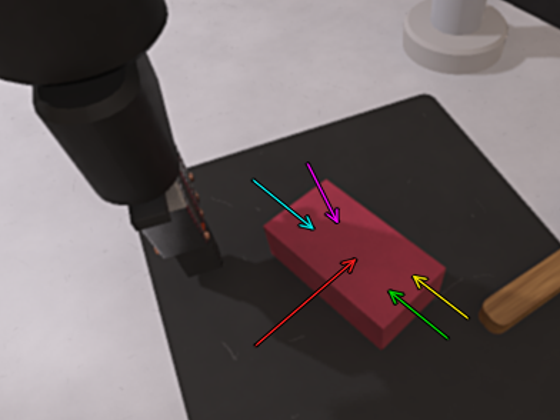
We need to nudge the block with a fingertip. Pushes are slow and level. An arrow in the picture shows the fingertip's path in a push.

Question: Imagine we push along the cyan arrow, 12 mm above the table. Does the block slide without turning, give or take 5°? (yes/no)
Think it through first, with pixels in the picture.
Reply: The push goes from [253, 180] to [312, 228].
In the picture, it goes mostly right.
The center of mass is at [352, 260].
The push's line passes through the center of mass.
Pushing right, through the center of mass, slides it with almost no turn.
Answer: yes
